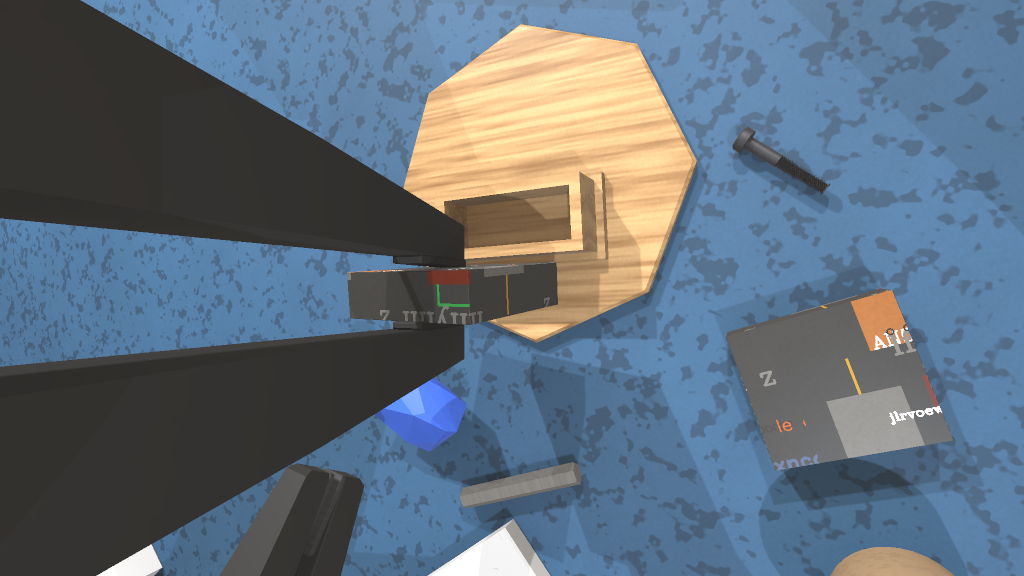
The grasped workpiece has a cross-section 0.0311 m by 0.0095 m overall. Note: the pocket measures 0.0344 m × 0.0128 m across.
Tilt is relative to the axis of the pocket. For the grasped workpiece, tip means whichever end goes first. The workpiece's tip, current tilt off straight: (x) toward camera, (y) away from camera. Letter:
x

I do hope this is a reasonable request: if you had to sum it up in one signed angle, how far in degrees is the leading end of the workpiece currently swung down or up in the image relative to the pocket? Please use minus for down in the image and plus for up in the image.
+3.9°

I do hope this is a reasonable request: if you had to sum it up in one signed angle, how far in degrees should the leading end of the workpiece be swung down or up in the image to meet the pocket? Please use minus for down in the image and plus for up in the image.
-3.9°

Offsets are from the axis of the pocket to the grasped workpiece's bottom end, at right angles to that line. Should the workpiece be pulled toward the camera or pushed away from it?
pushed

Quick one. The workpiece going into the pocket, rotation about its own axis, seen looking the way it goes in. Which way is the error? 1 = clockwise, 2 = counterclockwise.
1

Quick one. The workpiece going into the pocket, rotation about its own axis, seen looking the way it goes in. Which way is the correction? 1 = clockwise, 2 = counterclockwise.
2

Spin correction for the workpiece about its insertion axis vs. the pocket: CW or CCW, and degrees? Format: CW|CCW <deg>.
CCW 2.2

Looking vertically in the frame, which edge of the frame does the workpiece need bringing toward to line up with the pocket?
The top edge

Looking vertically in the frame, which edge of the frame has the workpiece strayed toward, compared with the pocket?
The bottom edge
